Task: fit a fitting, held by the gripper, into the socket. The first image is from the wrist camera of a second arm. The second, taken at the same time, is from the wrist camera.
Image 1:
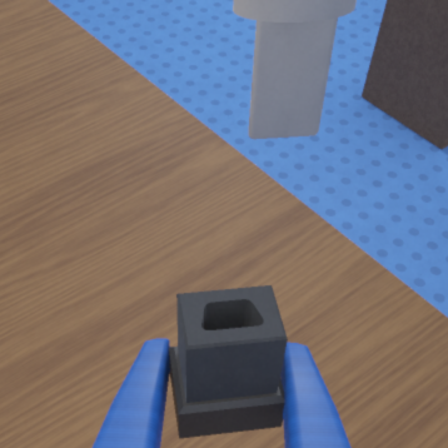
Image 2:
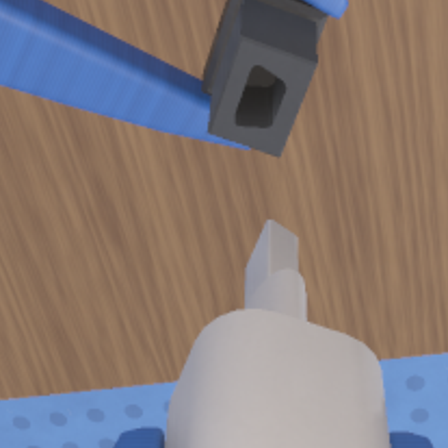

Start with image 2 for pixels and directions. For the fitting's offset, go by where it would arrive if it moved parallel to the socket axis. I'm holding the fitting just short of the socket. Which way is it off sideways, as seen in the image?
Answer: Right.
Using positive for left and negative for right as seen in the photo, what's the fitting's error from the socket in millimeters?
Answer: -2.3 mm
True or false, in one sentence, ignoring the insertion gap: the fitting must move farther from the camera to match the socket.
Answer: False, it must not move farther from the camera.
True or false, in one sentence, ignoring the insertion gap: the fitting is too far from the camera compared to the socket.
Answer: True, it is too far from the camera.
